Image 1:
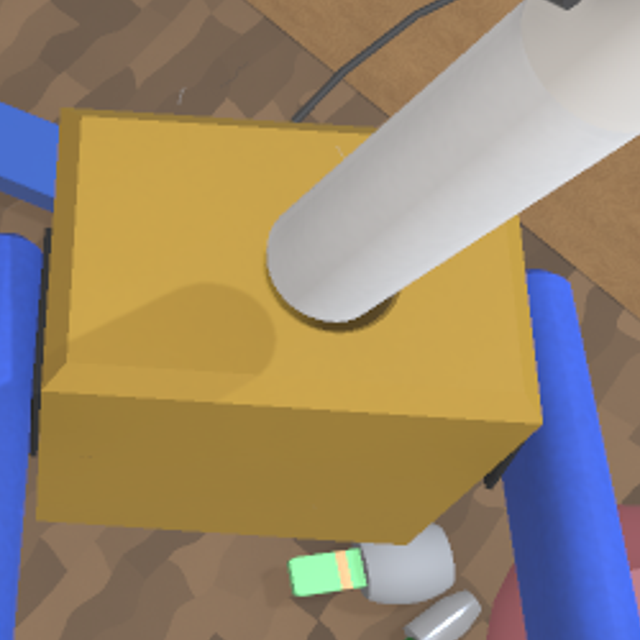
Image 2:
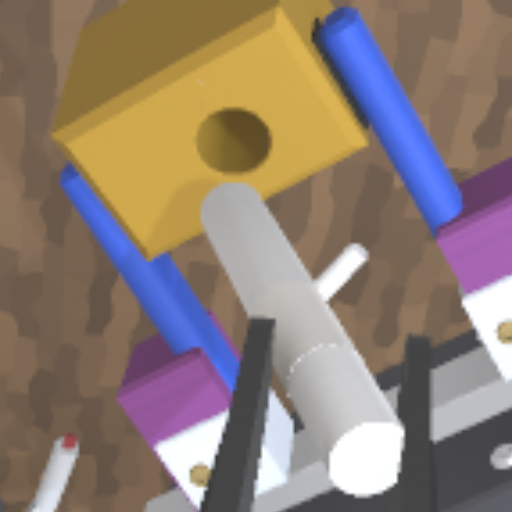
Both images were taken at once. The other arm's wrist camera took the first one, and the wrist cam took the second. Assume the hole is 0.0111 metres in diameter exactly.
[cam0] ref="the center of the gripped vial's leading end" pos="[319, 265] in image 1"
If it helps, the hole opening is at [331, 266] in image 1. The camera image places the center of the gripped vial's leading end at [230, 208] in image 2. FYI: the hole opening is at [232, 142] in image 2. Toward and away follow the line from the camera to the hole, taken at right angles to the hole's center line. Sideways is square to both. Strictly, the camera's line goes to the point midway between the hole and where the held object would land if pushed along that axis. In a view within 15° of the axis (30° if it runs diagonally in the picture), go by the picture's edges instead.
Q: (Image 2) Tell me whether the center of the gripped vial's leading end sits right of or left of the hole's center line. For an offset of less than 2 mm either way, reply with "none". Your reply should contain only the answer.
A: none
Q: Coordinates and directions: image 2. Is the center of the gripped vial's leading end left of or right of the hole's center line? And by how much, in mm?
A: 0.1 mm left
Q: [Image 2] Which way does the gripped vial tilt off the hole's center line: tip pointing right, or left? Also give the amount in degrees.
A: 14° left
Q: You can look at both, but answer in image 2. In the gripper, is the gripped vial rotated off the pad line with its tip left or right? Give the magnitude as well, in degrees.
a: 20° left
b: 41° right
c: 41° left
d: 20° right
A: a
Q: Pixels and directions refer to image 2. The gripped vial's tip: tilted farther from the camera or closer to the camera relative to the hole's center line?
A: farther
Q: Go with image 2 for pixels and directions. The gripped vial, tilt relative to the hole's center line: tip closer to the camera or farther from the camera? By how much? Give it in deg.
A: 6° farther
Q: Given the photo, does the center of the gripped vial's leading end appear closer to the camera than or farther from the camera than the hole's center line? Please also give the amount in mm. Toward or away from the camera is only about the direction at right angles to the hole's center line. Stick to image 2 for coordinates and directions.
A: 5.7 mm farther
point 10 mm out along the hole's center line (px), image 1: [358, 213]
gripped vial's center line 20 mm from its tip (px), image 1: [464, 155]
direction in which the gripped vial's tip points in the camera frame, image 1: [-0.27, 0.40, 0.87]
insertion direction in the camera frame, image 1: [-0.02, 0.47, 0.88]
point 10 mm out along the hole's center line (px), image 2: [231, 174]
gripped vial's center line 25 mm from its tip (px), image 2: [273, 284]
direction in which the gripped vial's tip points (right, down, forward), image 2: [-0.26, -0.52, 0.81]
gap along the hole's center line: 10.2 mm
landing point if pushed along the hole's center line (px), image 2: [231, 176]
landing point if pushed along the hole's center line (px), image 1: [294, 317]
